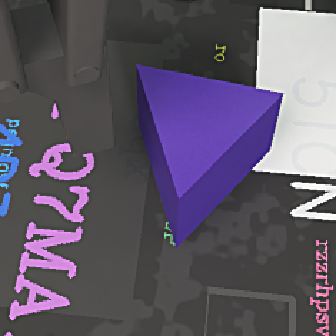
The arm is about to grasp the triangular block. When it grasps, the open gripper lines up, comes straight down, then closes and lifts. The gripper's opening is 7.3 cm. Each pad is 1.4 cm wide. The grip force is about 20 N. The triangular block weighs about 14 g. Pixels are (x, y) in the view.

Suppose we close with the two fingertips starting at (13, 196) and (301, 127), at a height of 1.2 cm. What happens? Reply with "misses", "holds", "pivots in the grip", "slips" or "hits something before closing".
holds
